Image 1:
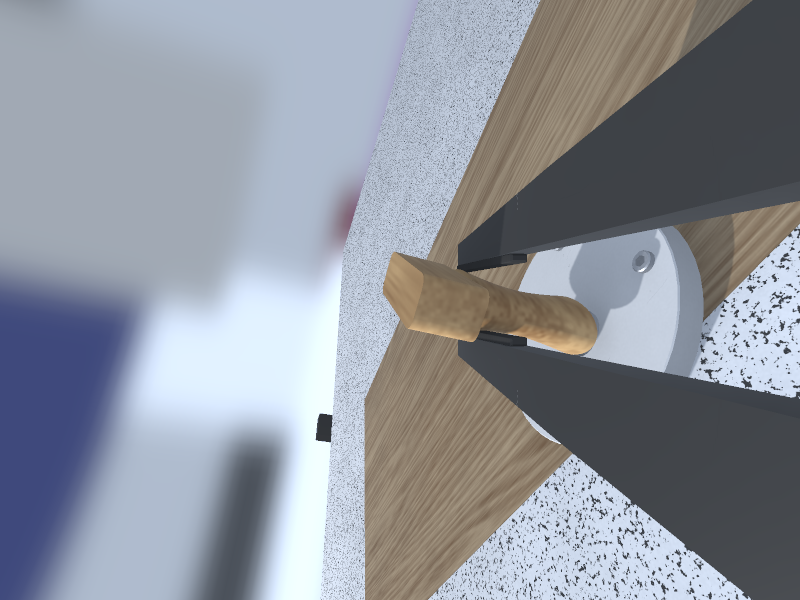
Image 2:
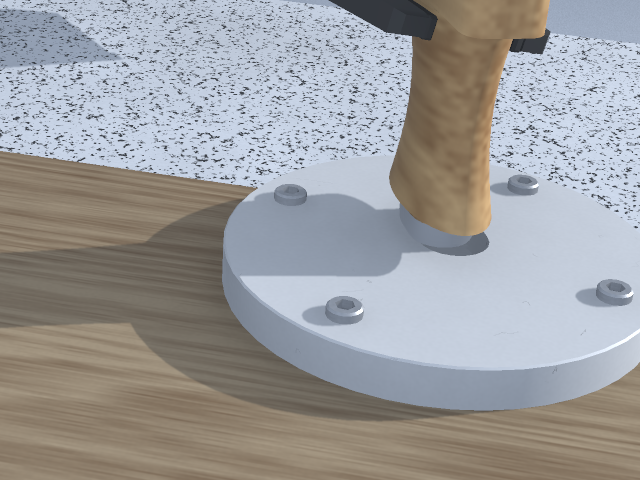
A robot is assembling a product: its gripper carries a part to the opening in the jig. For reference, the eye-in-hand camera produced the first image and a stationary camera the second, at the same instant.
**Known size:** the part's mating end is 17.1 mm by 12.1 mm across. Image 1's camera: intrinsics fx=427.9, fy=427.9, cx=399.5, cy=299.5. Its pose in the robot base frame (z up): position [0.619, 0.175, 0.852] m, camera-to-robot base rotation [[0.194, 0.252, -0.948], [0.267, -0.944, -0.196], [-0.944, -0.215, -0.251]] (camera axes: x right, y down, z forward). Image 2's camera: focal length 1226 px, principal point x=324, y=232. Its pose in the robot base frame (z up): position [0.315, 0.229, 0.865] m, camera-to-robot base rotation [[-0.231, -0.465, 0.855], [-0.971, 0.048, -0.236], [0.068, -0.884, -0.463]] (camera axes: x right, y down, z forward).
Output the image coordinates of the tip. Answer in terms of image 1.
x=581, y=327

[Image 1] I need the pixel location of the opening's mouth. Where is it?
x=576, y=332

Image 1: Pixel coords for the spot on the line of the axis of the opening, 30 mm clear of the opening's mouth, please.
x=493, y=313

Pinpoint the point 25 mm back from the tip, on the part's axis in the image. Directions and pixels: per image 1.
x=511, y=311

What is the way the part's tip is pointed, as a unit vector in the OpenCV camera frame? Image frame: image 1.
[0.94, 0.22, 0.25]

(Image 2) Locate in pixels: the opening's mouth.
x=448, y=231

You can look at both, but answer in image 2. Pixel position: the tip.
x=434, y=226

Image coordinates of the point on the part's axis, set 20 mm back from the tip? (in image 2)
x=447, y=126

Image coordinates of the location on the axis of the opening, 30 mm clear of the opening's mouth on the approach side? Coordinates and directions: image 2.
x=468, y=78

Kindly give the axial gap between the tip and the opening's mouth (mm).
0

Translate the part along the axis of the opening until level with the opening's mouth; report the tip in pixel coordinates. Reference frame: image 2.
x=434, y=228

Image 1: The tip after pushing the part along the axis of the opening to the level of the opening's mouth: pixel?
x=582, y=328

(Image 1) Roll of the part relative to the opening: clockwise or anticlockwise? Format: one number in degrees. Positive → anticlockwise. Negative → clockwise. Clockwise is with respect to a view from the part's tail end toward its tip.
0

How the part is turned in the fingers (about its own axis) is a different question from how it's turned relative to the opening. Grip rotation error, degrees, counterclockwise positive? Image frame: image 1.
-15°

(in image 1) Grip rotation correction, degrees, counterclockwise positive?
+15°

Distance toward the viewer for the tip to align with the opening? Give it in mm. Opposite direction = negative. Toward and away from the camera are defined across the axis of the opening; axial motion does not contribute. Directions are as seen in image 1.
-2

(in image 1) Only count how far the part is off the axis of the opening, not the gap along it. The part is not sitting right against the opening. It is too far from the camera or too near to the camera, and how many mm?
Too near to the camera, by 2 mm.

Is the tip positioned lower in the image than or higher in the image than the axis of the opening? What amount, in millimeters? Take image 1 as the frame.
2 mm higher

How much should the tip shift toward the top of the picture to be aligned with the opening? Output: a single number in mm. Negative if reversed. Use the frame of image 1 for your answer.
-2

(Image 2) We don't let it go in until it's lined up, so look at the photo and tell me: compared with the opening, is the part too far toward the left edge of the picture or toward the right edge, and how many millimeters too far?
Toward the left edge, 3 mm

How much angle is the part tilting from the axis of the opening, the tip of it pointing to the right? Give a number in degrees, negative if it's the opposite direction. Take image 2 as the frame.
0
